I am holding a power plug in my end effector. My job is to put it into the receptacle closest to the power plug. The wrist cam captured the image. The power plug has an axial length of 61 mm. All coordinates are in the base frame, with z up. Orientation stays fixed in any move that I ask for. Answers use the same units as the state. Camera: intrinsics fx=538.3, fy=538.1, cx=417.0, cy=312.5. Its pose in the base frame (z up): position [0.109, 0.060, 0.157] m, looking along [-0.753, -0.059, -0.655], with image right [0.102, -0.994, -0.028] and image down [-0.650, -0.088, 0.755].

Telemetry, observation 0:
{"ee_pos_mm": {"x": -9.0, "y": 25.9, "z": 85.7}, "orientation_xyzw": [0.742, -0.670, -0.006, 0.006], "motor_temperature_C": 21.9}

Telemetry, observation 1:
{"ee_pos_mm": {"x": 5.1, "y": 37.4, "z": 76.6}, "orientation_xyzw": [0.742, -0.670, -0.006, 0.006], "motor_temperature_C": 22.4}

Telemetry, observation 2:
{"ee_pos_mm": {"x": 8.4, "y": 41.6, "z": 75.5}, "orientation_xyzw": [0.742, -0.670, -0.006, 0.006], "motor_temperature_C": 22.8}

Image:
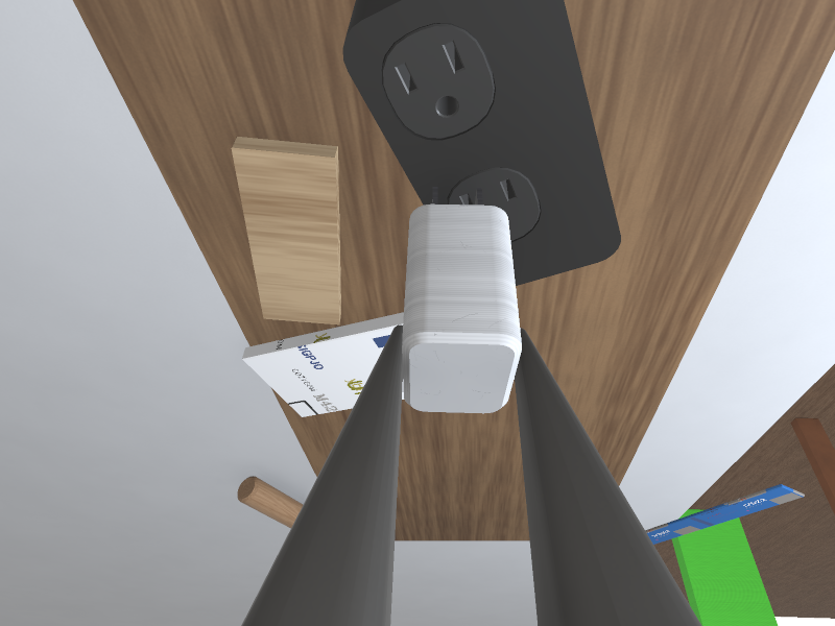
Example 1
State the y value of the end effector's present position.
41.6 mm
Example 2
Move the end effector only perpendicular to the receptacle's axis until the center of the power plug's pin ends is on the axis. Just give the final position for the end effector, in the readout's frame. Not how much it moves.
{"x": 8.1, "y": 29.8, "z": 75.5}
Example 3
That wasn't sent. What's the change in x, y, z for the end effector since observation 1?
{"x": 3.3, "y": 4.2, "z": -1.1}
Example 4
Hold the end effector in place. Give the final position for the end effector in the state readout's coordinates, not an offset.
{"x": 8.4, "y": 41.6, "z": 75.5}
